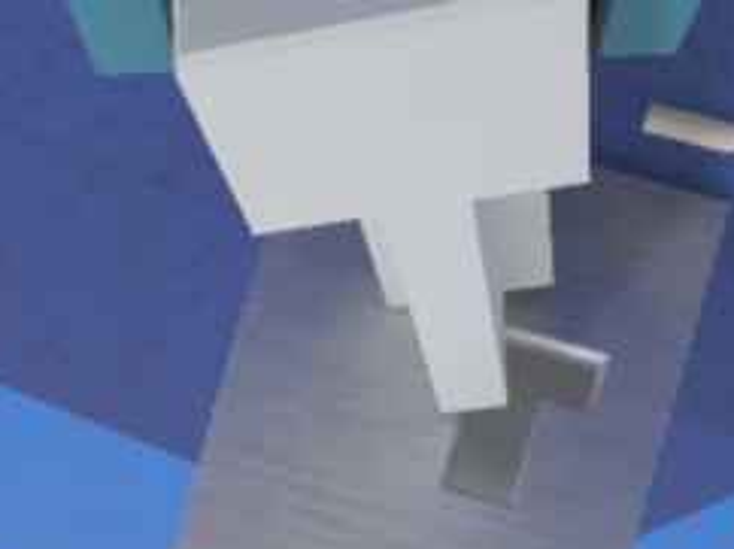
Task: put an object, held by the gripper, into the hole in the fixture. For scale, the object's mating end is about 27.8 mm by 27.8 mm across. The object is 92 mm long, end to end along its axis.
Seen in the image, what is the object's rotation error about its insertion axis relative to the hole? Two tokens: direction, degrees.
anticlockwise 18
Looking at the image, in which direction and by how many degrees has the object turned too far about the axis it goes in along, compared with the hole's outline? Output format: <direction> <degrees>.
counterclockwise 18
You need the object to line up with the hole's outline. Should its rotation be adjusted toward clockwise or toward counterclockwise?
It should be adjusted toward clockwise.
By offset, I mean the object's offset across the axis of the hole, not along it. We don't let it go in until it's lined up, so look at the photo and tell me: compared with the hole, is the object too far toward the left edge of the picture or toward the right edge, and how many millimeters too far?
Toward the left edge, 8 mm
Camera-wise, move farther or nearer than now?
Nearer
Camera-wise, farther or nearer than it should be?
Farther
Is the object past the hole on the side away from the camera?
Yes
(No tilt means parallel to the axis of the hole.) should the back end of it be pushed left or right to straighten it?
right
